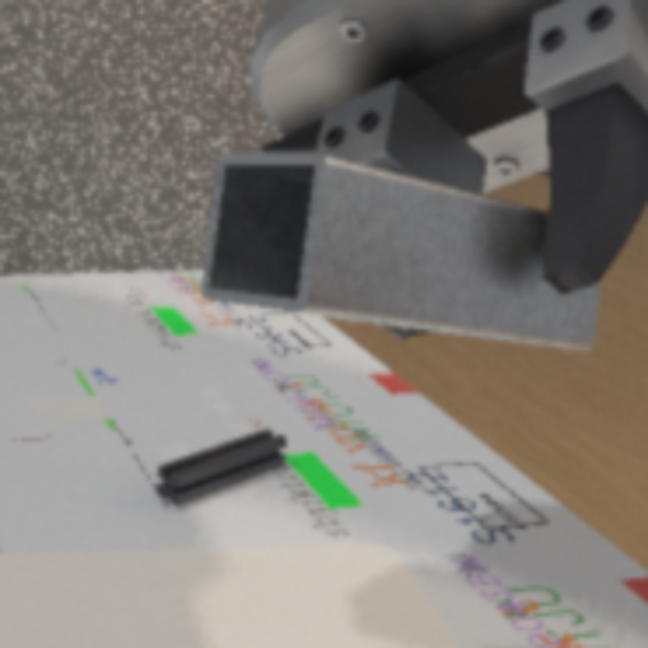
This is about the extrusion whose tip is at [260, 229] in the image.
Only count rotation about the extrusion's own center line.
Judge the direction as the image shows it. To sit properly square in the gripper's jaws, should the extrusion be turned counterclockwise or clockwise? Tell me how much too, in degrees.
Counterclockwise, 19 degrees
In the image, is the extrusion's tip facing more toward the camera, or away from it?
Toward
